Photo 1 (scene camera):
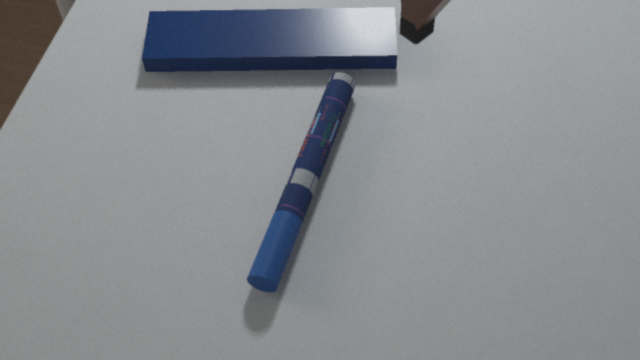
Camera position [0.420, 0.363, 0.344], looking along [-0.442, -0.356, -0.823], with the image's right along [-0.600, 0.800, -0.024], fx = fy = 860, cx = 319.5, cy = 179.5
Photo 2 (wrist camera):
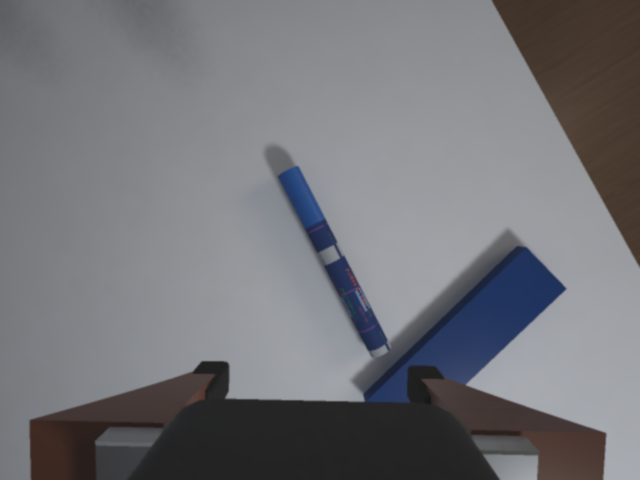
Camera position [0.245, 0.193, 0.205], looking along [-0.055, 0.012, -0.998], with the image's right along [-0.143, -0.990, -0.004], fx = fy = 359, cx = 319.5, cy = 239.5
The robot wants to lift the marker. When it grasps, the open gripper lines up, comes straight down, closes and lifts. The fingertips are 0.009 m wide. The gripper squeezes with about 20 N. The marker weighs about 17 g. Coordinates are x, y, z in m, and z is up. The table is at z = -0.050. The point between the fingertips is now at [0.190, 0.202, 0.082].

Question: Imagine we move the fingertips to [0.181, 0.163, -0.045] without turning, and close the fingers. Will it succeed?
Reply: Yes
